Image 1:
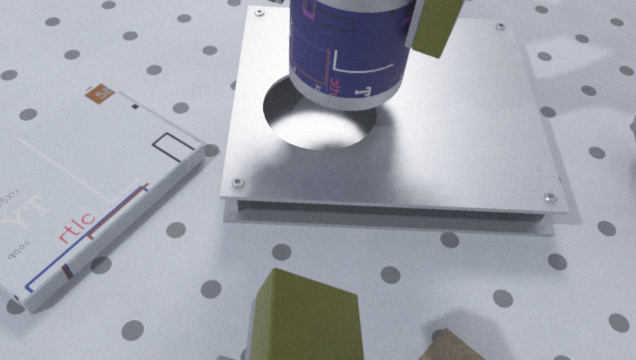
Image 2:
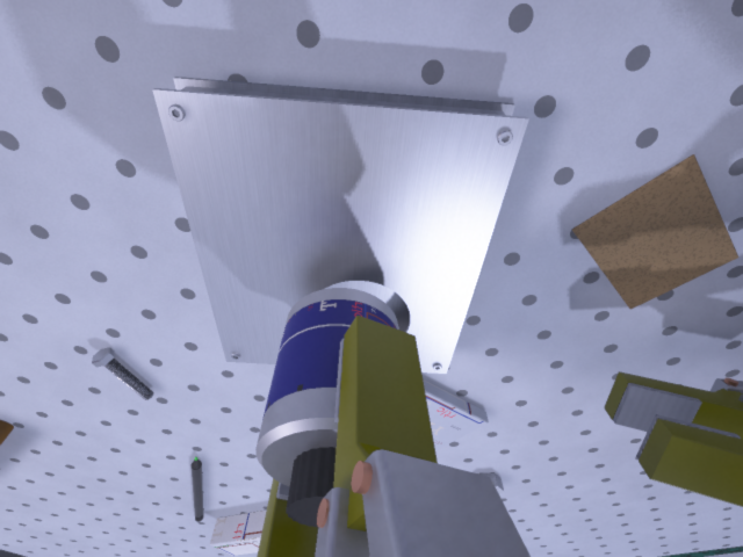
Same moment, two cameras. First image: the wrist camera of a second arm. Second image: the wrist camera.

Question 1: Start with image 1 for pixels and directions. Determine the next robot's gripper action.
Move the grasped bottle 8.1 mm left and 6.7 mm toward the camera. Then push it straight in.
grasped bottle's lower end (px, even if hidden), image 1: (345, 73)
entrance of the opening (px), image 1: (320, 106)
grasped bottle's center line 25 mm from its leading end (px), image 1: (352, 17)
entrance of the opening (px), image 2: (358, 320)
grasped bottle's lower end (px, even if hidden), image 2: (342, 326)
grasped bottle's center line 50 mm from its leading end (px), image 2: (332, 453)
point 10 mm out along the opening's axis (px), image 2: (357, 338)
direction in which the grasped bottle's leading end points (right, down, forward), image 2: [0.00, -0.64, 0.77]
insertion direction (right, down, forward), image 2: [0.01, -0.64, 0.77]
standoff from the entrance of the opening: 12.0 mm
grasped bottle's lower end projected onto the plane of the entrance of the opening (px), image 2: (344, 305)
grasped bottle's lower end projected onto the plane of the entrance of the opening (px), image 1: (342, 96)
